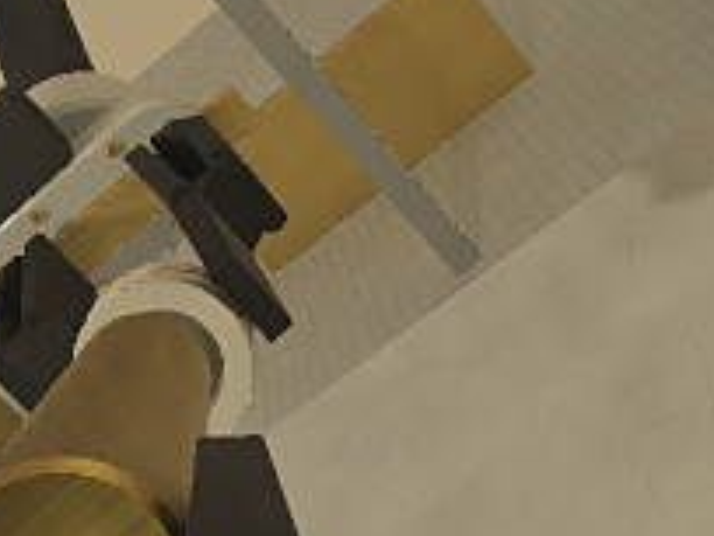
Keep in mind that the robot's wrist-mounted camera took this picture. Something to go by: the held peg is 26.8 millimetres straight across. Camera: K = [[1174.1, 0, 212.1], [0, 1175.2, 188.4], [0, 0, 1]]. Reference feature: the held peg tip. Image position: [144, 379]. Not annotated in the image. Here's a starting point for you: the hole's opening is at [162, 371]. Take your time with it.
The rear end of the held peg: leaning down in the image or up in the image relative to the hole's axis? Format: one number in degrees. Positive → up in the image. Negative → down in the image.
0
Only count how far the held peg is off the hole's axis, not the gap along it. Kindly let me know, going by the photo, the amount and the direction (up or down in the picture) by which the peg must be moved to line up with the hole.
Down, 4.4 mm
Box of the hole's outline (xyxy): [101, 309, 224, 433]
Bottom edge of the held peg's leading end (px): [144, 439]
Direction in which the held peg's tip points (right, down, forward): [0.01, -0.01, 1.00]
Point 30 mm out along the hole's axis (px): [155, 396]
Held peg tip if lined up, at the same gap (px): [153, 400]
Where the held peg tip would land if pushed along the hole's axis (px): [154, 352]
